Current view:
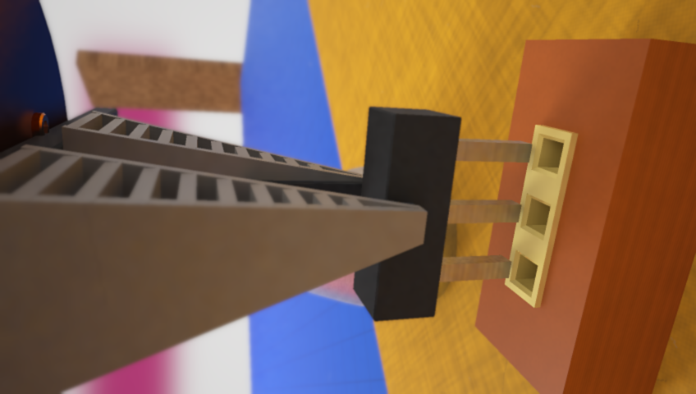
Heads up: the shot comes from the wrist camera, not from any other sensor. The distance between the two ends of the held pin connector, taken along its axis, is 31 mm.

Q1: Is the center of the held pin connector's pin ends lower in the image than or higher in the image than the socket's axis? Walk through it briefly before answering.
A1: Leading end at (514, 210), socket at (534, 216)
Gap along the axis ≈ 1.7 mm
Pushed straight in, it lands at (521, 210)
Its miss has a component of 5.9 px up in the image
Scale that way ≈ 5.08 px/mm
Offset = 5.9 / 5.08 = 1.2 mm
=> higher
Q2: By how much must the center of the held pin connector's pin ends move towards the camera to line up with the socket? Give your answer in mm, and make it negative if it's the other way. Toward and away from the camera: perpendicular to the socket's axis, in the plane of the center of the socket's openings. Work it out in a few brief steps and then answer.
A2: Leading end at (514, 210), socket at (534, 216)
Gap along the axis ≈ 1.7 mm
Pushed straight in, it lands at (521, 210)
Its miss has a component of 12.9 px farther from the camera
Scale that way ≈ 3.29 px/mm
Offset = 12.9 / 3.29 = 3.9 mm
=> +3.9
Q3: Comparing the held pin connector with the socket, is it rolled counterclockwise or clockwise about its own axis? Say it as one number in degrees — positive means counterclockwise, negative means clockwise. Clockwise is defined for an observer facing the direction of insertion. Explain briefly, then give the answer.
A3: Across its leading end, its midline runs from (503, 274) to (526, 142)
Matched to the socket, that would run from (502, 273) to (527, 142)
So it's rolled about 1° counterclockwise
=> +1
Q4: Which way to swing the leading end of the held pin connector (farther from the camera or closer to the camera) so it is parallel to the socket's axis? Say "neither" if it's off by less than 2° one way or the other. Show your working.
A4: If it were straight, the held pin connector would be seen about 54° from end-on
It's seen about 54° from end-on
Its rear end leans 54 - 54 = 0°
=> neither
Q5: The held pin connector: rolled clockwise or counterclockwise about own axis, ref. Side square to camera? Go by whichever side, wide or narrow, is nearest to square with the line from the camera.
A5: clockwise
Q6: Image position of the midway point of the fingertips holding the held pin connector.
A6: (397, 206)
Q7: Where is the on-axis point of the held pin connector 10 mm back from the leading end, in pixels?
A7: (470, 211)
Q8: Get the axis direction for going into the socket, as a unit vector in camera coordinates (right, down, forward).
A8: [0.96, 0.00, 0.29]
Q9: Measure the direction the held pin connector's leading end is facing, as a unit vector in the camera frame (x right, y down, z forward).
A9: [0.96, 0.00, 0.29]
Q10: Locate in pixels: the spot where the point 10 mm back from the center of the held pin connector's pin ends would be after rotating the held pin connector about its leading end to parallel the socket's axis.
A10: (470, 211)
